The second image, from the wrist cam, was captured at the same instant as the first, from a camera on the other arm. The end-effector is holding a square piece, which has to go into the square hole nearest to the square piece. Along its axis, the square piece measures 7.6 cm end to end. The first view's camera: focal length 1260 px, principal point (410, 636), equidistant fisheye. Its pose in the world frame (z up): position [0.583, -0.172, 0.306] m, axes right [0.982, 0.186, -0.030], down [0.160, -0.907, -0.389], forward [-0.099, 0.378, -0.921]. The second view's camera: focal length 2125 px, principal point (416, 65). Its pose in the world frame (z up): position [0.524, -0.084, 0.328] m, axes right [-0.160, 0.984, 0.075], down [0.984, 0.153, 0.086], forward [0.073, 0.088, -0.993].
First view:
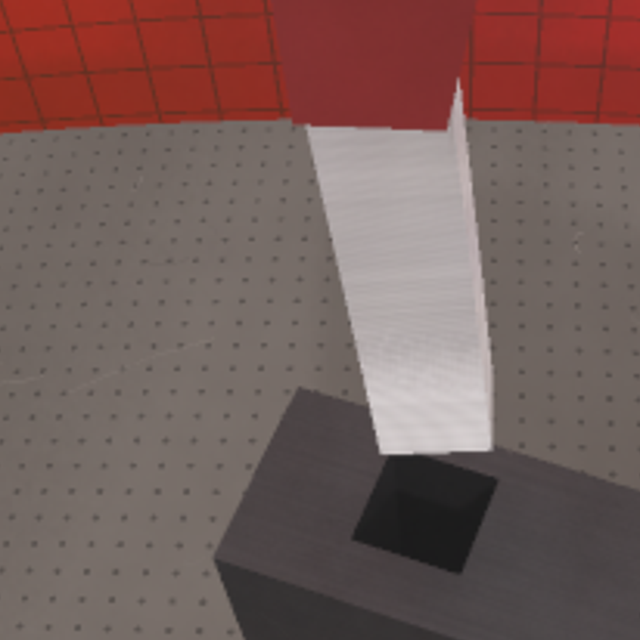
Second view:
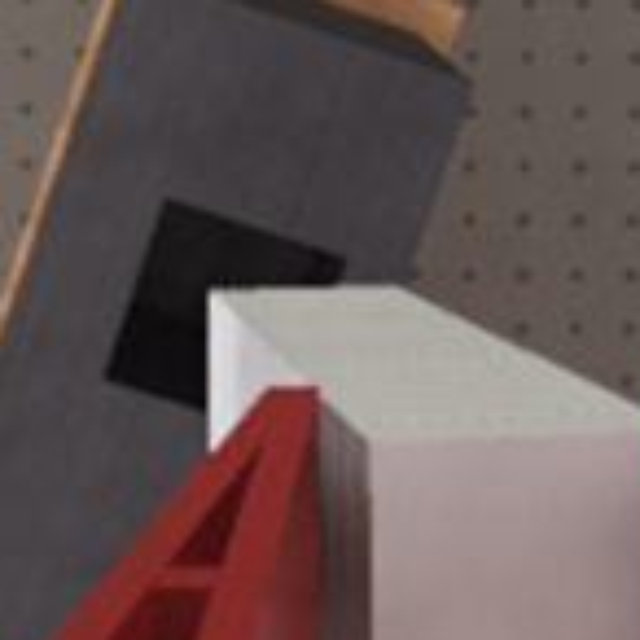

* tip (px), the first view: (437, 410)
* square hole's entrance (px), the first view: (425, 508)
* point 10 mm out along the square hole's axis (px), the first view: (424, 476)
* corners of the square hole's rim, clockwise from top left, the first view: (392, 445), (499, 478), (460, 575), (350, 539)
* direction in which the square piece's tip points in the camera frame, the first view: [0.12, 0.50, 0.86]
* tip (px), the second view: (303, 382)
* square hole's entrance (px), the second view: (225, 319)
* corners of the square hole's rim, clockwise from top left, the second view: (164, 196), (350, 258), (286, 439), (101, 380)
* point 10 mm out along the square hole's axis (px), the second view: (224, 342)
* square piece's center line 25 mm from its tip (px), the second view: (354, 430)
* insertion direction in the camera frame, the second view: [-0.07, -0.09, 0.99]
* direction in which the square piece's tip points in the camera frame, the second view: [-0.20, 0.01, 0.98]
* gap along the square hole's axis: 0.017 m
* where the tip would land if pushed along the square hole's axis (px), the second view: (299, 338)
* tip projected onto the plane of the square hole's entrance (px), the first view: (438, 471)
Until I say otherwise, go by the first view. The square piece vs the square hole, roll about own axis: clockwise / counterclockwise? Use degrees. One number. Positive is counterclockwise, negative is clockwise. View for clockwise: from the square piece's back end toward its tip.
+19
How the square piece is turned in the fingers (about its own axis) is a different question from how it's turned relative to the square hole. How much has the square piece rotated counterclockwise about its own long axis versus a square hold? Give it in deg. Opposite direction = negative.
+1
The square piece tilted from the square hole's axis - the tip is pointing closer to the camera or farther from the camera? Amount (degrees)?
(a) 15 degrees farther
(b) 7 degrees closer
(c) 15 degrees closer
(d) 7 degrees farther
b
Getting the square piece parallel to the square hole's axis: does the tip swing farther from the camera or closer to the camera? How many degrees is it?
7 degrees farther
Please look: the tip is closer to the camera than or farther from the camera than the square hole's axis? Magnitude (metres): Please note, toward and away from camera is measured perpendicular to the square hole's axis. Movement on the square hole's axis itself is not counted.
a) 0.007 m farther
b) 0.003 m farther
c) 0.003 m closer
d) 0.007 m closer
a
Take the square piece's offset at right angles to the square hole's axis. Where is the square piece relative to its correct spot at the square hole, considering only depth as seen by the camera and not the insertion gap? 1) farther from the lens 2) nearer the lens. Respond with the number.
1
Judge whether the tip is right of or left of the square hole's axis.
right
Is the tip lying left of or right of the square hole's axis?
right
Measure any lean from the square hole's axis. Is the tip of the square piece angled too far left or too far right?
Too far right
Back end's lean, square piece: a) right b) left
b
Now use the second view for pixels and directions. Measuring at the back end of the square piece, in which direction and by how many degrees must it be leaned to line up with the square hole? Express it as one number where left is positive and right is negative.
+7°
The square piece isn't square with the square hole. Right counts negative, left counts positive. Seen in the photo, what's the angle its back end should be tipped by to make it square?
7°
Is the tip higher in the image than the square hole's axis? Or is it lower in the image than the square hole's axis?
lower
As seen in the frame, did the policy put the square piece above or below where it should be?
Below
